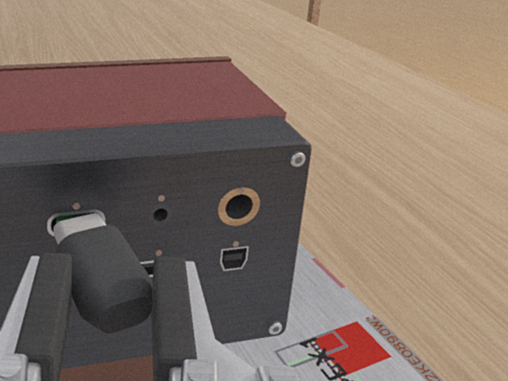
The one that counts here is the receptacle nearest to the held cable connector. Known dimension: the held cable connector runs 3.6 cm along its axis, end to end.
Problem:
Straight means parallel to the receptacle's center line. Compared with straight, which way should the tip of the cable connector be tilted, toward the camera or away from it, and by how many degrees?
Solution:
Away from the camera, 2°
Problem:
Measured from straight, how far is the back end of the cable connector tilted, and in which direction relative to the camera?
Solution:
2°, away from the camera
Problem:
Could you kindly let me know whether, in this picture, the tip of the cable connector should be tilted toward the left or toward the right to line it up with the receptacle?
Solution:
The tip should be tilted toward the right.
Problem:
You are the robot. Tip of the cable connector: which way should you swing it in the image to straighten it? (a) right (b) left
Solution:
a
